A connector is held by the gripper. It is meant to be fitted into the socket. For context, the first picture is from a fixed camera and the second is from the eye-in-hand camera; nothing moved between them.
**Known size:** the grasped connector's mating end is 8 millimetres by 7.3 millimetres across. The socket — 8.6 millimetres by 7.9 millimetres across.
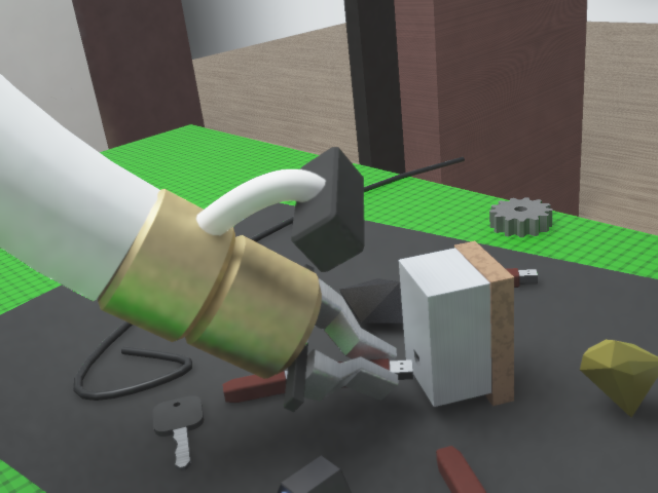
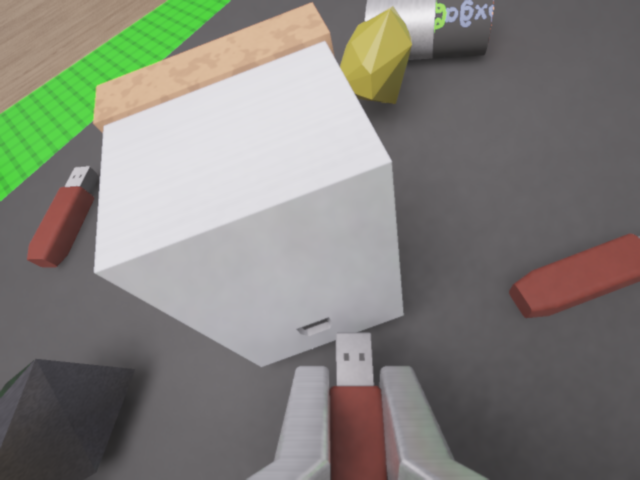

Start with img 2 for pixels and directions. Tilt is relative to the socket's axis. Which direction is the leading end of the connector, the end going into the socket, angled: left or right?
right
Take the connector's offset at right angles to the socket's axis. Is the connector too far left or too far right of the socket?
right
